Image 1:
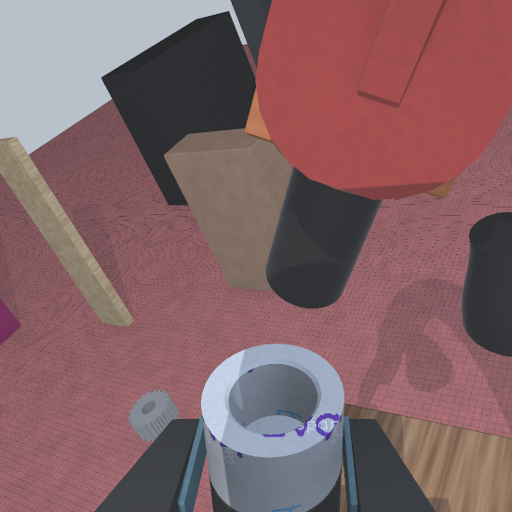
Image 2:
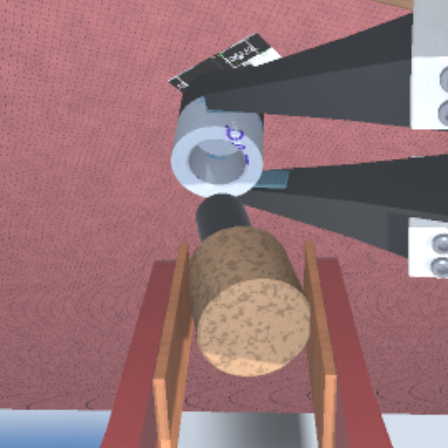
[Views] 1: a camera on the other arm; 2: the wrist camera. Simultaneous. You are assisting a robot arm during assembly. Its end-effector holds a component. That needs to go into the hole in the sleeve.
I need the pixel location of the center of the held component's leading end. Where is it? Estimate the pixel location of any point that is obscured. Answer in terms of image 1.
[303, 281]
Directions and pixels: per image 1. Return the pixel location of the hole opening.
[273, 394]
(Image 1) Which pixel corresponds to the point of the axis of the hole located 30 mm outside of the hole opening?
[267, 227]
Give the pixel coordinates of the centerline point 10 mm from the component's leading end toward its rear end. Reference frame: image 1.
[321, 228]
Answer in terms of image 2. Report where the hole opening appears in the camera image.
[217, 164]
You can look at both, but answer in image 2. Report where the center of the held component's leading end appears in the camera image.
[220, 213]
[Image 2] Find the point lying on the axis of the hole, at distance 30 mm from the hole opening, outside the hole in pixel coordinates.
[208, 252]
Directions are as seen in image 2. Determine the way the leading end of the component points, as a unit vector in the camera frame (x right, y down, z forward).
[-0.22, -0.45, 0.87]
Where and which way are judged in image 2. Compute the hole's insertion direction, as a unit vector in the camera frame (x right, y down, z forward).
[-0.01, -0.67, 0.74]
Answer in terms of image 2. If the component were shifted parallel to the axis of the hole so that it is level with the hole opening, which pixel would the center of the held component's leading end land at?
[225, 147]
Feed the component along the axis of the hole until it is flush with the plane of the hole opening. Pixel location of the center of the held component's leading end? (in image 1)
[303, 409]
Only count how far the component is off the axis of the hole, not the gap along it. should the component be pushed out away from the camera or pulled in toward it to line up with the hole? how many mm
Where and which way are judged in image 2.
pushed out away from the camera, 5.3 mm
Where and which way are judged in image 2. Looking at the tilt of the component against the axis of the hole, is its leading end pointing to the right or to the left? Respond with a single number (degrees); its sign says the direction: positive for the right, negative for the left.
-10
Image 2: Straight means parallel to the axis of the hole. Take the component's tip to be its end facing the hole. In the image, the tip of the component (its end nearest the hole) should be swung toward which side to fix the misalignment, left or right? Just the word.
right
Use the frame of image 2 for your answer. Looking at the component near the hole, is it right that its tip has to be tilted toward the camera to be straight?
Yes
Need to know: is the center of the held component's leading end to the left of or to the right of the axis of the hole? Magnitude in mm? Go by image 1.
4.6 mm right
